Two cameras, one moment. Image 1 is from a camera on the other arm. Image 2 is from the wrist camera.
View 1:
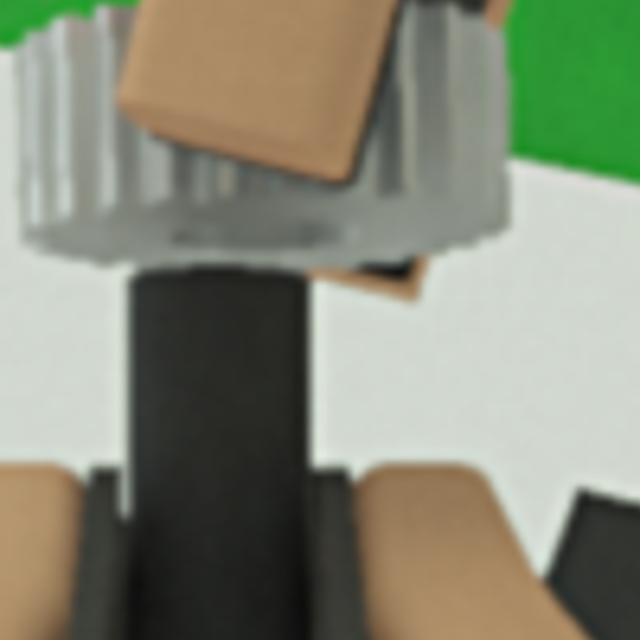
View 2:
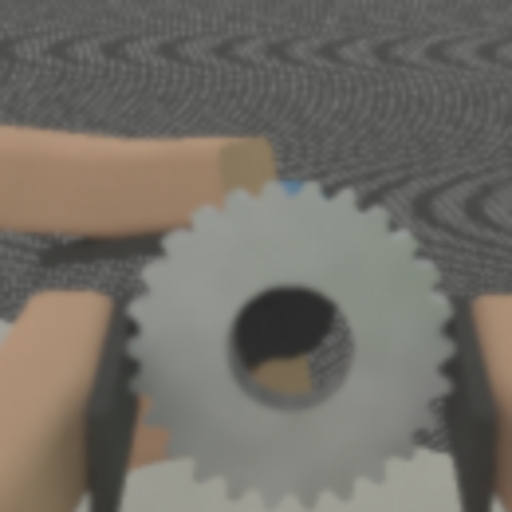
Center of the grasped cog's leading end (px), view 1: (265,236)
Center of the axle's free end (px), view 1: (218,279)
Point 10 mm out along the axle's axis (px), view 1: (218,126)
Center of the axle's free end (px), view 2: (278,304)
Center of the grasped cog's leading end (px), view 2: (293,334)
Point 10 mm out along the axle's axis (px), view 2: (277,316)
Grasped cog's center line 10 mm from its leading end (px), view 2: (290,346)
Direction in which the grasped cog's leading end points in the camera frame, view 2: [0.01, -0.12, 0.99]
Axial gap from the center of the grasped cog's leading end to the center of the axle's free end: 3.0 mm
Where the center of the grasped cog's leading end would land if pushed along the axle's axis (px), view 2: (293,330)
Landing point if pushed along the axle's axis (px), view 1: (265,282)

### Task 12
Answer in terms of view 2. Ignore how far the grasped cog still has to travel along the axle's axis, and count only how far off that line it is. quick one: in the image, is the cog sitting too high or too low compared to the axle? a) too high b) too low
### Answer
b

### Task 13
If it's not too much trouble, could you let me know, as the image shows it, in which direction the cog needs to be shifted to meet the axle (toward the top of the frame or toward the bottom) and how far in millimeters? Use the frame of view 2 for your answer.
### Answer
Toward the top of the frame, 2.8 mm

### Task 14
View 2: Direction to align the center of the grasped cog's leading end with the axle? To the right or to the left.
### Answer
Left
